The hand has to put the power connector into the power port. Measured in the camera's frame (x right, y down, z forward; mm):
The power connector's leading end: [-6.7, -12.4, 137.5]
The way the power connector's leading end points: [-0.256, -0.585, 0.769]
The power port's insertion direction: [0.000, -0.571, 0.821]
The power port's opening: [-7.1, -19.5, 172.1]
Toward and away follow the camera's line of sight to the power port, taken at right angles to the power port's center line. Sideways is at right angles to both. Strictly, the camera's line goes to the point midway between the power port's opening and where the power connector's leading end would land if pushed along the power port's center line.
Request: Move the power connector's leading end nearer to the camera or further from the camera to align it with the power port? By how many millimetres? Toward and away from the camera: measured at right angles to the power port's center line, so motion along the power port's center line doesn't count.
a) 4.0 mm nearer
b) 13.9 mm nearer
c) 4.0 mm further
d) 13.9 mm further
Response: d
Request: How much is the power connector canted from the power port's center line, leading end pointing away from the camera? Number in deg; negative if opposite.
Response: -1.1
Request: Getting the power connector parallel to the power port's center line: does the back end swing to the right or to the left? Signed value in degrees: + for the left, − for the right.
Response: 15.0
